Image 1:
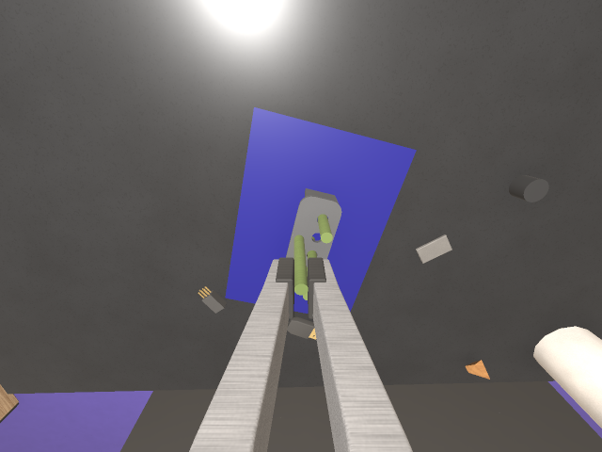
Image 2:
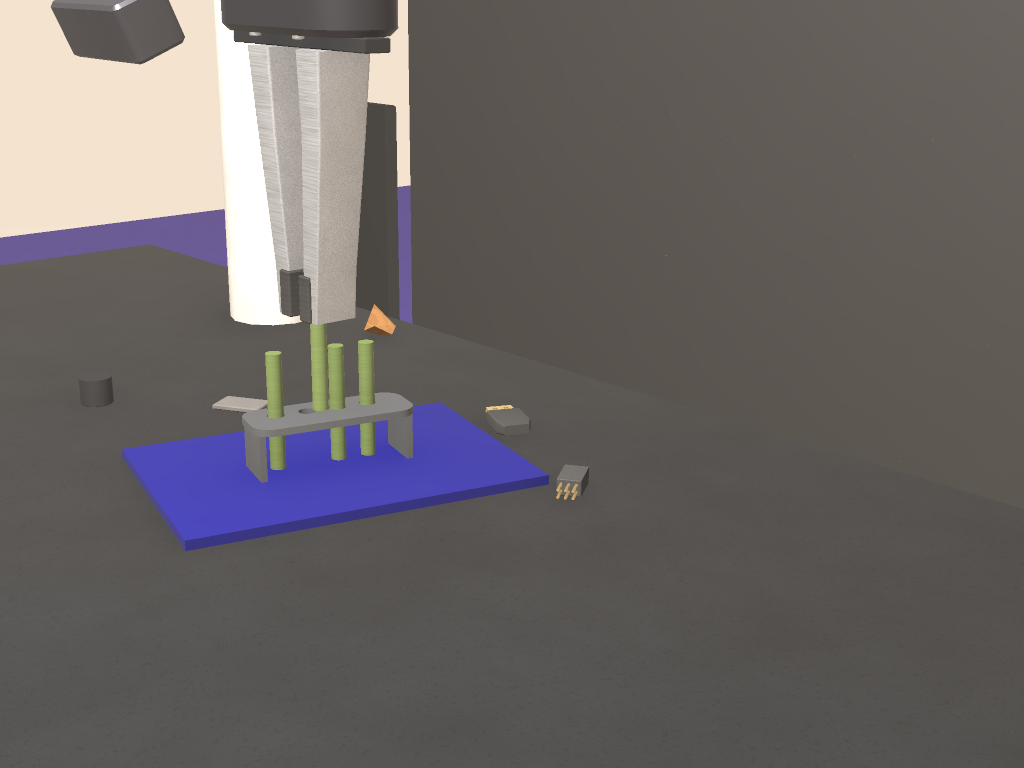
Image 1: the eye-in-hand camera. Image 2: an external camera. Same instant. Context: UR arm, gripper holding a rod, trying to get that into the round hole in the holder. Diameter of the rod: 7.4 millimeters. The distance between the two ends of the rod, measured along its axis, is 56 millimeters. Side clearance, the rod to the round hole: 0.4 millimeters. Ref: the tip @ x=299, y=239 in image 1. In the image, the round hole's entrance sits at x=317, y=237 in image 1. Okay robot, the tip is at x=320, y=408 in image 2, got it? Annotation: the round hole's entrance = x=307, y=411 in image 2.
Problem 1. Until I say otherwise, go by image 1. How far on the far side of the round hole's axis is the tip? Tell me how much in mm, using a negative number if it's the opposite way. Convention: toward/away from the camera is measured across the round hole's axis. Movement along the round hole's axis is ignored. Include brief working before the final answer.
Image 1: tip at x=299, y=239, round hole at x=317, y=237
Image 2: tip at x=320, y=408, round hole at x=307, y=411
Let g be the gap along the axis, d the offset away from image 1's camera, and s the offset to the right in image 1
s ≈ -13.4 mm
In image 1 it looks -0.6 mm out along the axis: 0.44 g + 0.89 d + 0.07 s = -0.6
In image 2 it looks 0.8 mm out along the axis: 0.95 g + 0.18 d + 0.25 s = 0.8
Solving: g = 4.7 mm, d = -2.0 mm
=> -2.0
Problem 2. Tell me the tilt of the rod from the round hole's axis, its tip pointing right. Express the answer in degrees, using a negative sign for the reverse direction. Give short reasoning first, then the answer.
Tip at x=299, y=239
50 mm back along its center line: x=301, y=282
If it were straight, that would be at x=298, y=280
The difference has a component of 2.4 px right
At about 1.84 px/mm, that's 2.4 / 1.84 = 1.3 mm
Its back end leans asin(1.3 / 50) = 1° that way, so its tip points left
=> -1
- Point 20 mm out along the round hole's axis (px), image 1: x=319, y=250
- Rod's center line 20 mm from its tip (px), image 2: x=319, y=366
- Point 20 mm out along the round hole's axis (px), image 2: x=305, y=370
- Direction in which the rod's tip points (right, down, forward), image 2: [-0.01, 0.97, 0.26]
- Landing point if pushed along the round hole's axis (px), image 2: x=321, y=418
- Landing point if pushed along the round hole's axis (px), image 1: x=299, y=236
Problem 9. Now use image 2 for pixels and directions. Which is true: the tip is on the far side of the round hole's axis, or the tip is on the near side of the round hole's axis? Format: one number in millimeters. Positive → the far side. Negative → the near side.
-11.9
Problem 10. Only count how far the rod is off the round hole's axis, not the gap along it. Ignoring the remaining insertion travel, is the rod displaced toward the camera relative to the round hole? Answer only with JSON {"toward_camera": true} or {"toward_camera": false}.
{"toward_camera": true}
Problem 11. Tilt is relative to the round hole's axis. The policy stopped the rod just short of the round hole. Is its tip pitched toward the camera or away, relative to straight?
Its tip is pitched toward the camera.
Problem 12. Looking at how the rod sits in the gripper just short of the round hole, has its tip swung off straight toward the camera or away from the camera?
Its tip has swung 2° toward the camera.
